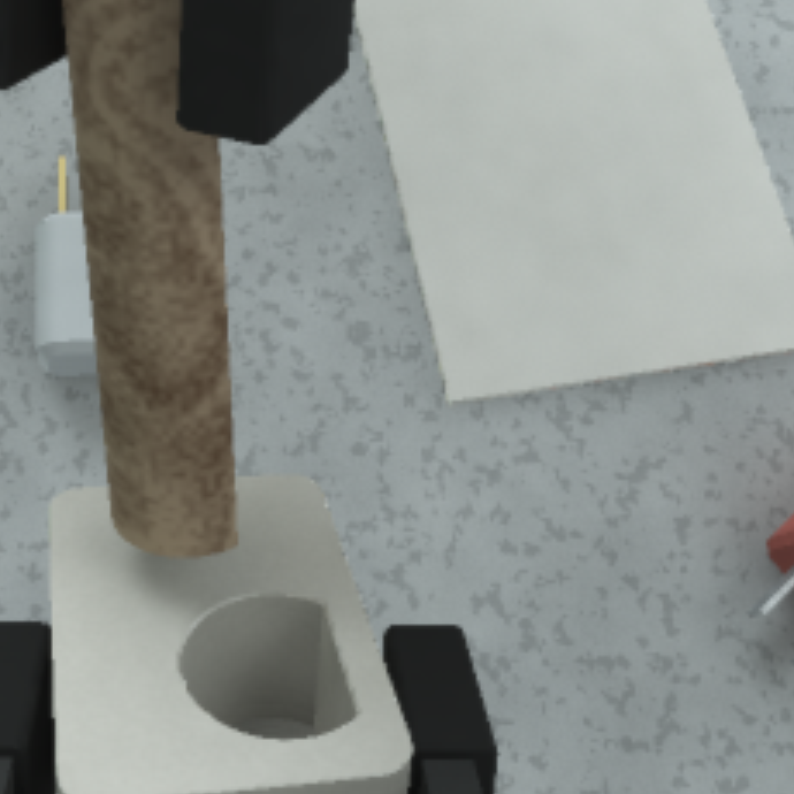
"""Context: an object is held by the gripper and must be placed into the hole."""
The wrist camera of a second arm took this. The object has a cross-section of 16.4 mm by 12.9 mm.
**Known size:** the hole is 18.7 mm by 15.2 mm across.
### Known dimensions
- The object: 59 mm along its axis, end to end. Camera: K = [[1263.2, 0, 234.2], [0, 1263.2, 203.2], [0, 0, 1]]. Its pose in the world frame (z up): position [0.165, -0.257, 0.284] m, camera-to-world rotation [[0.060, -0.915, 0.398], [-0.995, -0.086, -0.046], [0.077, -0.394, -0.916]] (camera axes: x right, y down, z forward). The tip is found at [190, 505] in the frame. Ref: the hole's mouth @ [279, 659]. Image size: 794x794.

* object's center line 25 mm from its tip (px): [176, 289]
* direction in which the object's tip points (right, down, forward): [0.04, 0.92, 0.40]
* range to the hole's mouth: 12.8 cm
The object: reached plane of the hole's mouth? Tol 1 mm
no
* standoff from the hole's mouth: 7.1 mm
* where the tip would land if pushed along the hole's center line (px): [189, 561]
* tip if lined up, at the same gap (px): [282, 600]
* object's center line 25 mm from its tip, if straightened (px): [194, 289]
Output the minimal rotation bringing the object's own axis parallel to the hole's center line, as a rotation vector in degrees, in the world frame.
[3, 0, -3]
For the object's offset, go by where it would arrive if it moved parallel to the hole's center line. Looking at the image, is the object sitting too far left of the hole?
Yes
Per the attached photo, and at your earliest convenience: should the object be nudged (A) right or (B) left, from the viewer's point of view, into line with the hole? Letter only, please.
A
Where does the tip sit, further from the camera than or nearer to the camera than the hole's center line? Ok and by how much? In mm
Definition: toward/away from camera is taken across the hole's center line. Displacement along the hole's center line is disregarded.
13.8 mm further
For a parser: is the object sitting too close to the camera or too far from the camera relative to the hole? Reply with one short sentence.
It is too far from the camera.
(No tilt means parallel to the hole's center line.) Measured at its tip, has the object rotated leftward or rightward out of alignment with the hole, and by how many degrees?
Rightward, 4°
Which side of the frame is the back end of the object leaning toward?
Left
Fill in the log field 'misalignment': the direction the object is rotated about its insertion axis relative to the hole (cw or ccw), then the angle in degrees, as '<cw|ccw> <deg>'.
cw 7
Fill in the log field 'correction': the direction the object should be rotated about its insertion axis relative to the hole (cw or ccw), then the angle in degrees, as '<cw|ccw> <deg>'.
ccw 7
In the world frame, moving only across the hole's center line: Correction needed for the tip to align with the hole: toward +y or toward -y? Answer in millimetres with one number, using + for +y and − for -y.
-8.9
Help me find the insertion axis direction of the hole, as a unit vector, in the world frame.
[-0.68, -0.07, -0.73]
